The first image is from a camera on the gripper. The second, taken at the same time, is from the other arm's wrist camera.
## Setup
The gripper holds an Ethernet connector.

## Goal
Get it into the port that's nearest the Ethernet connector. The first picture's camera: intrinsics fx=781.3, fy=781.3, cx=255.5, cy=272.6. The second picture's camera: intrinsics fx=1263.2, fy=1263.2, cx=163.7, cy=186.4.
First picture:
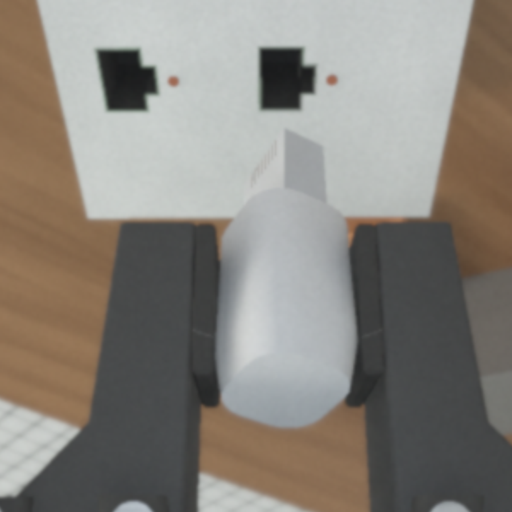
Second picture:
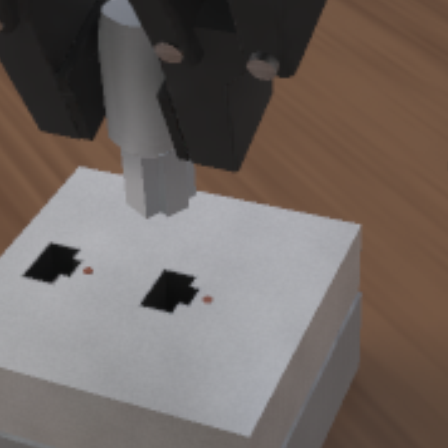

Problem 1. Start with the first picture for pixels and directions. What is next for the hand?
Turn the Ethernet connector 30° counterclockwise, as seen from its rear end. Then guide it straight in.
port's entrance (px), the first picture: (280, 79)
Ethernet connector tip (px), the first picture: (283, 163)
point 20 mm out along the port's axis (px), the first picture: (283, 154)
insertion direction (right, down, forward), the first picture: [0.01, -0.73, 0.68]
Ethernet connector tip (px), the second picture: (161, 200)
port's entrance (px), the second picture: (168, 291)
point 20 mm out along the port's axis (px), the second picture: (162, 209)
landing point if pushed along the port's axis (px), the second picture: (168, 290)
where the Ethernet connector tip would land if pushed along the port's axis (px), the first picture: (280, 79)
